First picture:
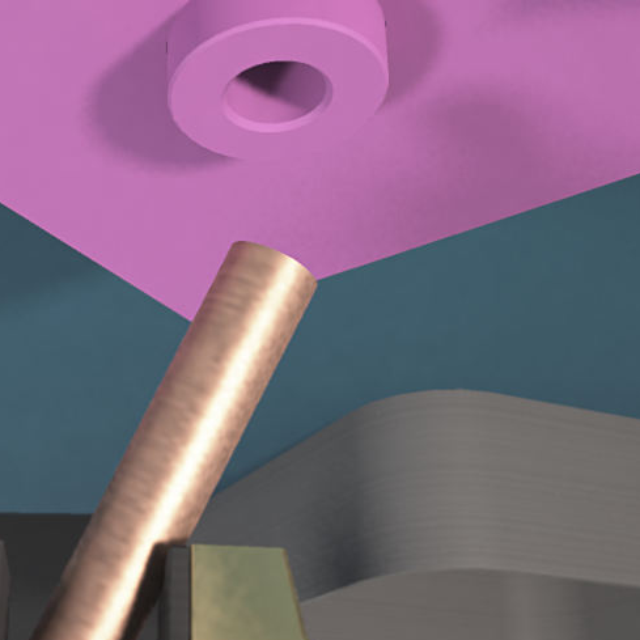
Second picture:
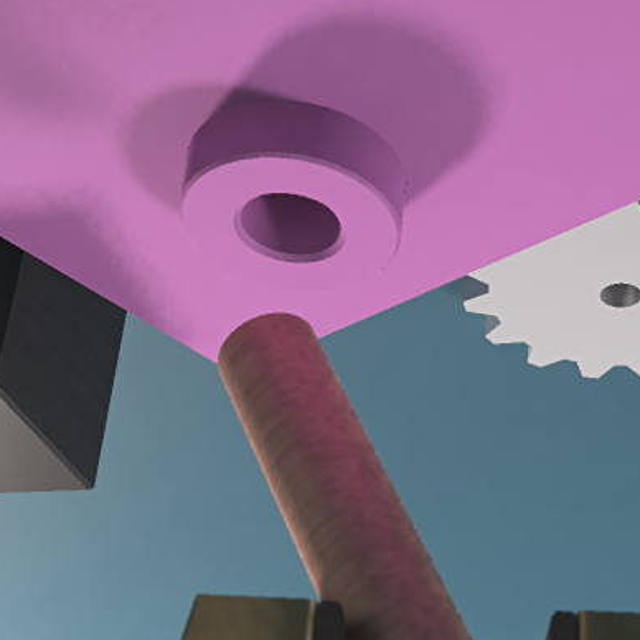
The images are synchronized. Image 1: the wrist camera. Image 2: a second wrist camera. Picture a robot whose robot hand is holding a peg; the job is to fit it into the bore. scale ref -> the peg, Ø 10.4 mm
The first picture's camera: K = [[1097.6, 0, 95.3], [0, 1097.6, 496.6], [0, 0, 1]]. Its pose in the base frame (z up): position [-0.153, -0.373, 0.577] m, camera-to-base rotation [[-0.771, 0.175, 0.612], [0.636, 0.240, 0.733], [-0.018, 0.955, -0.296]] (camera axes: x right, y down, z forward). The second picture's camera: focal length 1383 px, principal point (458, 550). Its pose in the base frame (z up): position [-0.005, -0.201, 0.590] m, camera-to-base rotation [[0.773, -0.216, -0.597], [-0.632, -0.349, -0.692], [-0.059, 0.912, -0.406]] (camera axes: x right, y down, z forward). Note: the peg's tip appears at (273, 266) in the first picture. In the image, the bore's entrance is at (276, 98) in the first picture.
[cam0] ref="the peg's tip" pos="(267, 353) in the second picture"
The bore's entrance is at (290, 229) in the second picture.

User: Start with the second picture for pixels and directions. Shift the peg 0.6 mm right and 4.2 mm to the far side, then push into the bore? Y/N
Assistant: No. Tilt the peg's tail end 23 degrees left and 19 degrees to the far side, pivoting on its tip. Then make that move, and slide it straight in.
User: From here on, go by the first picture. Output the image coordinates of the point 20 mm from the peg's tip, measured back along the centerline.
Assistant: (191, 427)
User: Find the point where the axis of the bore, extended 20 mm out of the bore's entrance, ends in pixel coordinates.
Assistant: (282, 258)
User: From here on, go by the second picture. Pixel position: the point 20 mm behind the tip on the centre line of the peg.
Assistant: (335, 494)
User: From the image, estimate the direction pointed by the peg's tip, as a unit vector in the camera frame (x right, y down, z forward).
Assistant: [-0.39, -0.73, 0.56]
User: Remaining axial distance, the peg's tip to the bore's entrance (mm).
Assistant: 18.5 mm
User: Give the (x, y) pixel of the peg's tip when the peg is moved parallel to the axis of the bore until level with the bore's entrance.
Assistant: (287, 204)
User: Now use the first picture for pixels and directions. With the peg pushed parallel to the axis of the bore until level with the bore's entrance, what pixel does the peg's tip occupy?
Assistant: (268, 122)
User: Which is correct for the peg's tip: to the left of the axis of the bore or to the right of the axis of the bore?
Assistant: Left
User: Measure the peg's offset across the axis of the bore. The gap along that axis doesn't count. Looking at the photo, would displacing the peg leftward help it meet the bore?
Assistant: No
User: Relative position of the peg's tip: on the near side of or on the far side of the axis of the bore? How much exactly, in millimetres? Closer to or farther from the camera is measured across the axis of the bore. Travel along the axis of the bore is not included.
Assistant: 4.2 mm to the far side
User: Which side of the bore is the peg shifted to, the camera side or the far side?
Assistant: The far side, 4.2 mm.
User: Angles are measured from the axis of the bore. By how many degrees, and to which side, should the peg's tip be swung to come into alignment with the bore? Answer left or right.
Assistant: 28 degrees, left
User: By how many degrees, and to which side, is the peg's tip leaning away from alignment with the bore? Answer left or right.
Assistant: 28 degrees, right
